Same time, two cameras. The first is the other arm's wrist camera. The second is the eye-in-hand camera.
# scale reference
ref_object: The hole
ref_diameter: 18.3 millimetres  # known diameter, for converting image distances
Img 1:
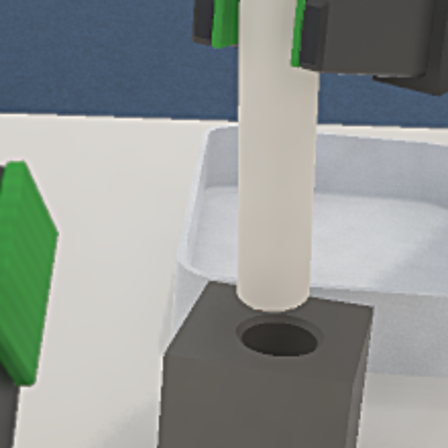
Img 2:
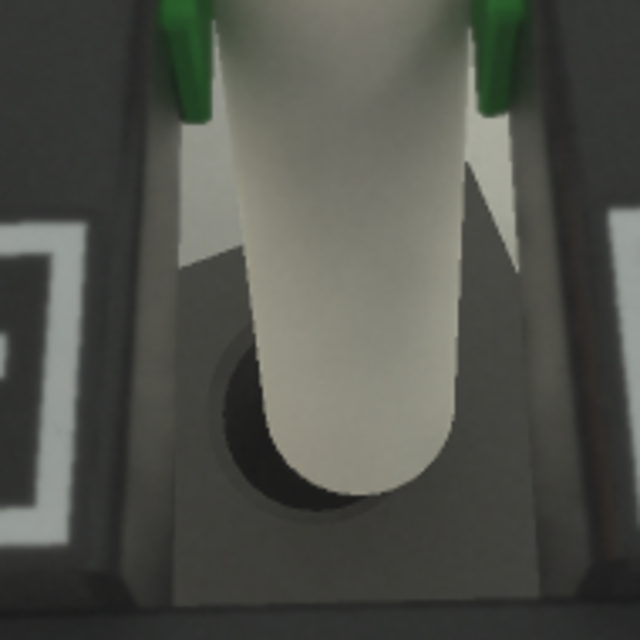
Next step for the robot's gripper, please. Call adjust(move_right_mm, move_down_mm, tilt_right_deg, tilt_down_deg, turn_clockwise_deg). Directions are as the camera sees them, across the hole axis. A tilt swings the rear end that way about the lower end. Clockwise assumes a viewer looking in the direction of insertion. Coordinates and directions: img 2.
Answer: adjust(-4.2, -2.0, 1, 8, 0)
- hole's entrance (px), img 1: [280, 334]
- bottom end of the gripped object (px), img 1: [273, 293]
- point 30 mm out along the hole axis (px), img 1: [292, 218]
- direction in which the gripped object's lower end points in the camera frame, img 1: [-0.06, 0.90, 0.43]
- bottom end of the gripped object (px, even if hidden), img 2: [359, 404]
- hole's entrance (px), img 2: [316, 407]
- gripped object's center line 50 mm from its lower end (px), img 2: [347, 111]
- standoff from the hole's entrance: 8.7 mm
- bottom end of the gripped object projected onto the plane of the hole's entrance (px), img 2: [360, 429]
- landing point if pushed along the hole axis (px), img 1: [270, 326]
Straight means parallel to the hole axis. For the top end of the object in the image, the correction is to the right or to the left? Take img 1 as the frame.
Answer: right
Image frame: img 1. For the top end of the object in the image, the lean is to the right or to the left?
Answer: left
